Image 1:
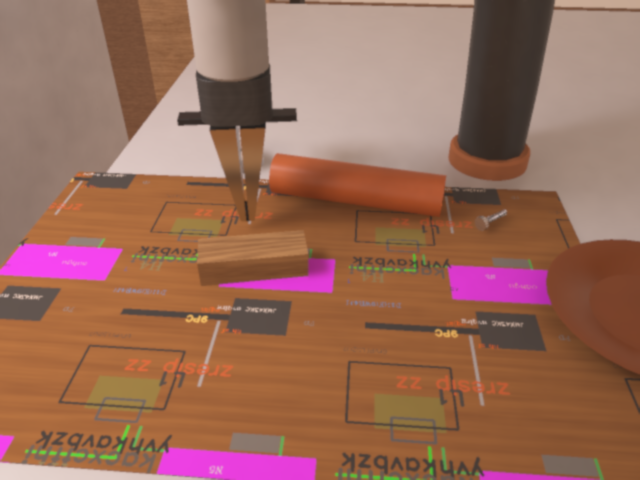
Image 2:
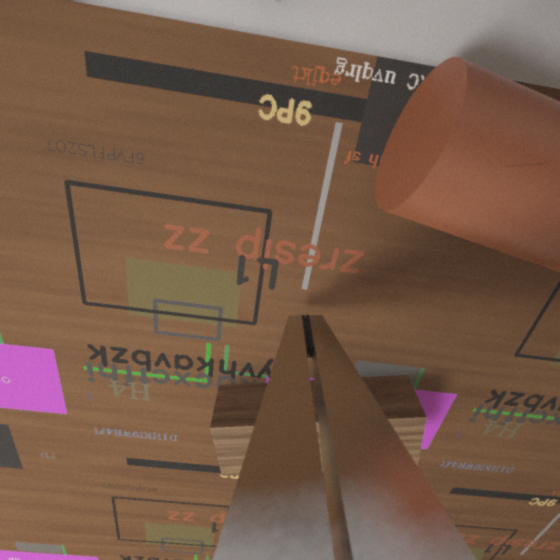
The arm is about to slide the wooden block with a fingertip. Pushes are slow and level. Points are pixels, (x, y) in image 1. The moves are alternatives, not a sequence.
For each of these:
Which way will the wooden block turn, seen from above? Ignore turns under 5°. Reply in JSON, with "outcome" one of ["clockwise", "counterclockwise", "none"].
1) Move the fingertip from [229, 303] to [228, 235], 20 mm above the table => {"outcome": "clockwise"}
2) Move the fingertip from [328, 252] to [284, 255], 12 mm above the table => {"outcome": "none"}
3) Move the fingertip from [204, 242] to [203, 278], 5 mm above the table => {"outcome": "counterclockwise"}
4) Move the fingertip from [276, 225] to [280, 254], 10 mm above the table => {"outcome": "clockwise"}
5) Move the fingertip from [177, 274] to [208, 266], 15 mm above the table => {"outcome": "none"}
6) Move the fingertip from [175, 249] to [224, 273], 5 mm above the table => {"outcome": "counterclockwise"}
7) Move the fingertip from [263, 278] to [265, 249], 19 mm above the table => {"outcome": "counterclockwise"}
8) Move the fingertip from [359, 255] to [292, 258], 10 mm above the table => {"outcome": "none"}
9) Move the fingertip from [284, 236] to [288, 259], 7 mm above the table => {"outcome": "clockwise"}
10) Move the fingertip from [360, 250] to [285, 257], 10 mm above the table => {"outcome": "none"}
